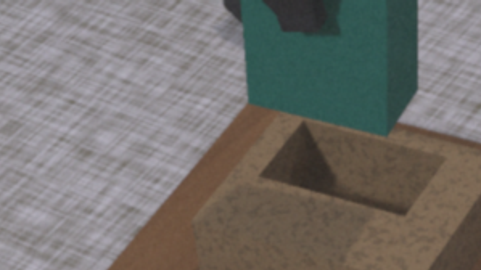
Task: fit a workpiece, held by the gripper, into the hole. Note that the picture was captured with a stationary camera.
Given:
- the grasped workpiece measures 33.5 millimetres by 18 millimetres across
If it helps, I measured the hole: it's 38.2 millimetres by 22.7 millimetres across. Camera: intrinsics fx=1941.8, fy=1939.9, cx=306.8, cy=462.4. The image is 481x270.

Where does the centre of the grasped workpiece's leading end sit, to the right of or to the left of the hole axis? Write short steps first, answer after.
Leading end at (333,99), hole at (352,166)
Gap along the axis ≈ 22.5 mm
Pushed straight in, it lands at (340,177)
Its miss has a component of 12.9 px to the left
Scale that way ≈ 4.3 px/mm
Offset = 12.9 / 4.3 = 3.0 mm
Answer: left

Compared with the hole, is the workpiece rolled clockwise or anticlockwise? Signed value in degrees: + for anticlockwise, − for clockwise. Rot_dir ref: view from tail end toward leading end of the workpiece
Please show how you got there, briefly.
Across its leading end, its midline runs from (266,83) to (400,115)
Matched to the hole, that would run from (269,80) to (398,118)
So it's rolled about 4° anticlockwise
Answer: 4

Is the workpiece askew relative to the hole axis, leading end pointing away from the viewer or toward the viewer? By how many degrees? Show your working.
Leading end at (333,99)
20 mm back along its center line: (330,23)
If it were straight, that would be at (325,24)
The difference has a component of 0.7 px away from the viewer
At about 2.71 px/mm, that's 0.7 / 2.71 = 0.3 mm
Its tail end leans asin(0.3 / 20) = 1° that way, so its leading end points toward the viewer
Answer: 1° toward

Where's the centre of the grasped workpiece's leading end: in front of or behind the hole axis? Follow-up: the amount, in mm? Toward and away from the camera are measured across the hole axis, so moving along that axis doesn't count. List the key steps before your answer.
Leading end at (333,99), hole at (352,166)
Gap along the axis ≈ 22.5 mm
Pushed straight in, it lands at (340,177)
Its miss has a component of 9.5 px toward the viewer
Scale that way ≈ 2.74 px/mm
Offset = 9.5 / 2.74 = 3.5 mm
Answer: 3.5 mm in front

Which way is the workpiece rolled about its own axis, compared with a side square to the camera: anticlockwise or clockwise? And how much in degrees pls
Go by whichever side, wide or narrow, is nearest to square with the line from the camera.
24° clockwise

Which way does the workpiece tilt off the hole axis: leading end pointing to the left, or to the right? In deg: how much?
3° left
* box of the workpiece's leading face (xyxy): [250, 62, 414, 137]
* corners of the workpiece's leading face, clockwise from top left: (282,62), (414,93), (386,137), (250,104)
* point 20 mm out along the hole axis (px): (346,97)
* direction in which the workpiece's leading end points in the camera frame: [0.03, 0.68, 0.73]
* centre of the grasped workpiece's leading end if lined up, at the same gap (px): (345,88)
